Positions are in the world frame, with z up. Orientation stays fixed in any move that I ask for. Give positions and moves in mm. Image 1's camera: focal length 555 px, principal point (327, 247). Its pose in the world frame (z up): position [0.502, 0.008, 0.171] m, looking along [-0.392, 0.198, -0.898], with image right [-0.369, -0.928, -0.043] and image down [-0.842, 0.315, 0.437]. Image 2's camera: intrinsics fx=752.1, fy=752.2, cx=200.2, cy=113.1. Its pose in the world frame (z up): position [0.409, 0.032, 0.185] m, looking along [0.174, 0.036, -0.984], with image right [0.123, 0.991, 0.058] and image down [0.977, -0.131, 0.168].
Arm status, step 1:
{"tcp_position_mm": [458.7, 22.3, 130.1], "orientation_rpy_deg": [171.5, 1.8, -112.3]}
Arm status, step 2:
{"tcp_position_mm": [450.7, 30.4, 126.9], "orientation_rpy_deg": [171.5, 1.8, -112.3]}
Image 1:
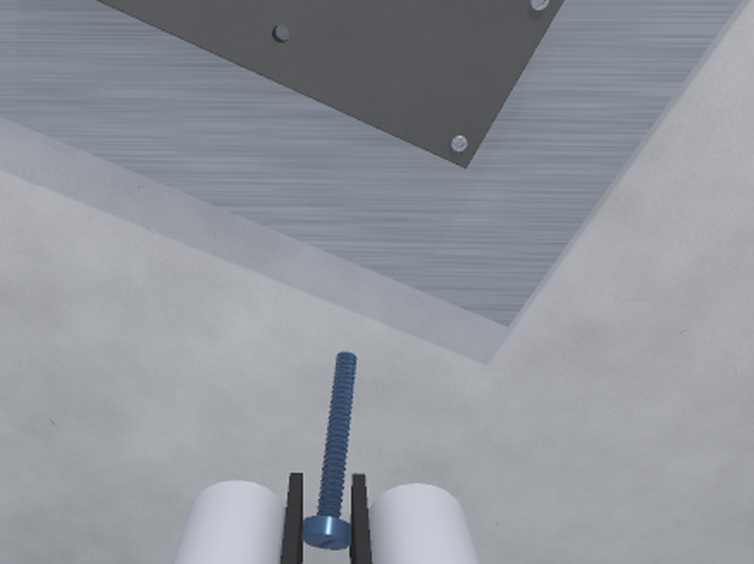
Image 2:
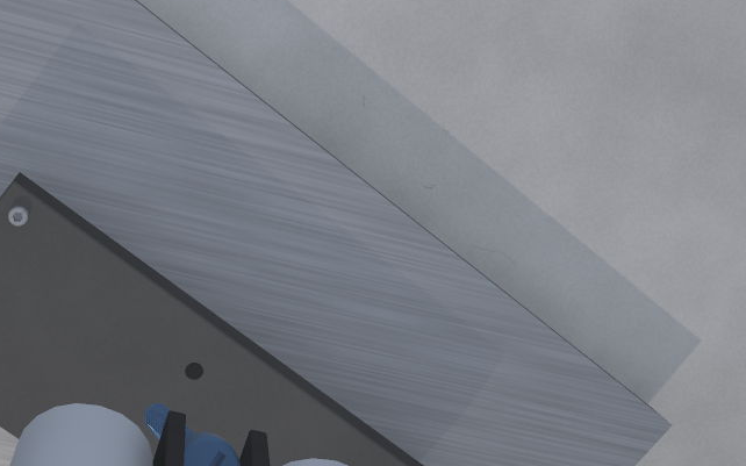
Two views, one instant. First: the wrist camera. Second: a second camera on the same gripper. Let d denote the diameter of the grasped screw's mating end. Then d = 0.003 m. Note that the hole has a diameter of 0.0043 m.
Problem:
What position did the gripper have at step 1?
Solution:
[458.7, 22.3, 130.1]
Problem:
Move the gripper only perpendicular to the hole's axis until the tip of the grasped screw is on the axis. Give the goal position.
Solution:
[490.5, 33.7, 126.9]
